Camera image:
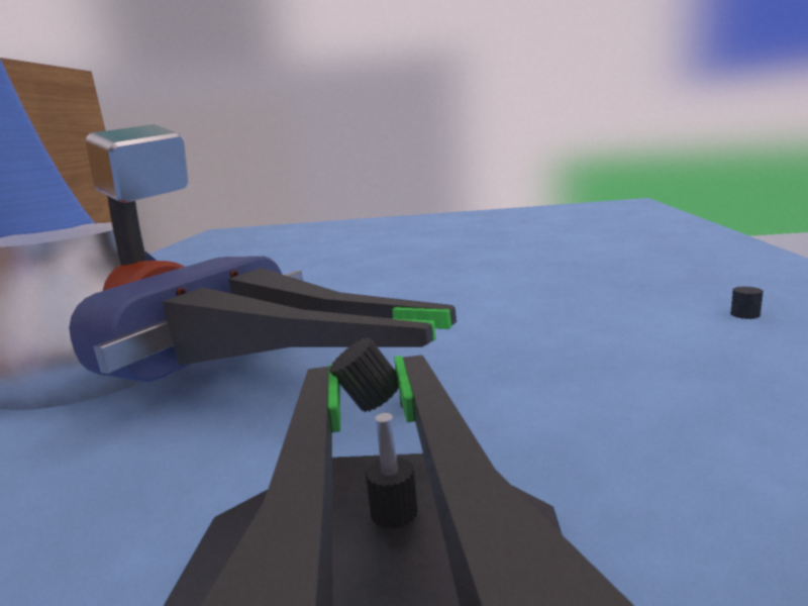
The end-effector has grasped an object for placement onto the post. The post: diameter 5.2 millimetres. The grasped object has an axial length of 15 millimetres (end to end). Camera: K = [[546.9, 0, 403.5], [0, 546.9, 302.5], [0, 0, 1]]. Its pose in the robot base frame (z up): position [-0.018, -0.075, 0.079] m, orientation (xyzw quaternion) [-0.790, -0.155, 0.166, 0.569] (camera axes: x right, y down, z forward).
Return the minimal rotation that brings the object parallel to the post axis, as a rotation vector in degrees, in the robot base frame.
[-14, 27, 0]
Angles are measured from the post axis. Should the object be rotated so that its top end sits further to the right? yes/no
yes
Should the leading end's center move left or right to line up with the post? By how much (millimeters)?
0.0 mm
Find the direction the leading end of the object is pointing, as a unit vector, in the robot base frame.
[0.44, 0.23, -0.87]
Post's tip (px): (383, 417)
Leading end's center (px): (381, 394)
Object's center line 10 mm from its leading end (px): (361, 368)
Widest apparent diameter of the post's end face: 17 px
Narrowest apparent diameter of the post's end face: 8 px
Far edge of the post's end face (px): (383, 413)
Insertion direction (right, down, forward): [0.09, 0.95, 0.30]
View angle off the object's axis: 68.9 degrees
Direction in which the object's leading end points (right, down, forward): [0.57, 0.78, 0.26]
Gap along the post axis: 7.7 mm
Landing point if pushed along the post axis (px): (383, 417)
